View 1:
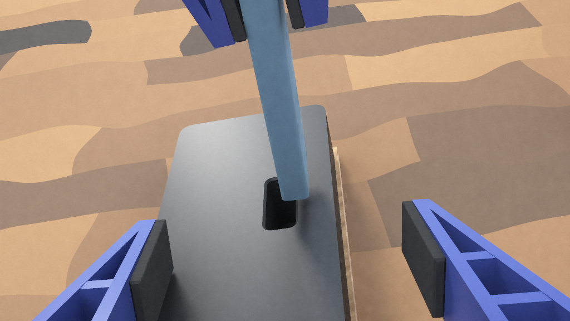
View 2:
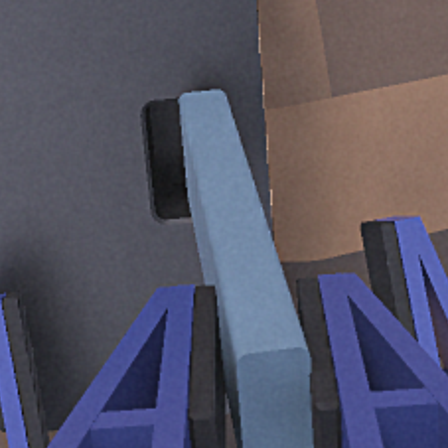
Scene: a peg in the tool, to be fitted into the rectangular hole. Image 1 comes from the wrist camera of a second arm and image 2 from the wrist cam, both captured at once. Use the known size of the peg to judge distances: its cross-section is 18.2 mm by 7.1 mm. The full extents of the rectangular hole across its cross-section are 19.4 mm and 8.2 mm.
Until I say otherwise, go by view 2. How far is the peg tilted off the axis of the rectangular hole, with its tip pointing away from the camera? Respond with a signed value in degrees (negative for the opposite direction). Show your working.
Tip at (206, 147)
50 mm back along its center line: (250, 321)
If it were straight, that would be at (218, 279)
The difference has a component of 44.7 px farther from the camera
At about 8.18 px/mm, that's 44.7 / 8.18 = 5.5 mm
Its back end leans asin(5.5 / 50) = 6° that way, so its tip points closer to the camera
=> -6

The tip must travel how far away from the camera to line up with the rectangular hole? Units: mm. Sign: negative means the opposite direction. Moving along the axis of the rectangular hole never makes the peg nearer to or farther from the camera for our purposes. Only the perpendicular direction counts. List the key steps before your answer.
View 2: tip at (206, 147), rectangular hole at (175, 162)
View 1: tip at (294, 173), rectangular hole at (280, 201)
Let g be the gap along the axis, d the offset away from view 2's camera, and s the offset to the right in view 2
s ≈ 4.8 mm
In view 2 it looks -2.2 mm out along the axis: 0.31 g + 0.95 d - 0.04 s = -2.2
In view 1 it looks 6.0 mm out along the axis: 0.74 g - 0.65 d - 0.17 s = 6.0
Solving: g = 5.7 mm, d = -4.0 mm
=> 4.0

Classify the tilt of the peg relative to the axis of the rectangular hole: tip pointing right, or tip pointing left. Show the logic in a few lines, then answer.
Tip at (206, 147)
50 mm back along its center line: (250, 321)
If it were straight, that would be at (218, 279)
The difference has a component of 30.7 px right
At about 8.94 px/mm, that's 30.7 / 8.94 = 3.4 mm
Its back end leans asin(3.4 / 50) = 4° that way, so its tip points left
=> left
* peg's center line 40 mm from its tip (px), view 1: (271, 48)
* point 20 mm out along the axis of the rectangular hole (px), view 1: (263, 143)
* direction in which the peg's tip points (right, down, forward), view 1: [0.14, 0.69, 0.71]
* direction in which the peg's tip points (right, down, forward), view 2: [-0.14, -0.41, 0.90]
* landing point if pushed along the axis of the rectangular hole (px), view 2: (205, 136)
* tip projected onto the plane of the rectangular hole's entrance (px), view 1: (298, 189)
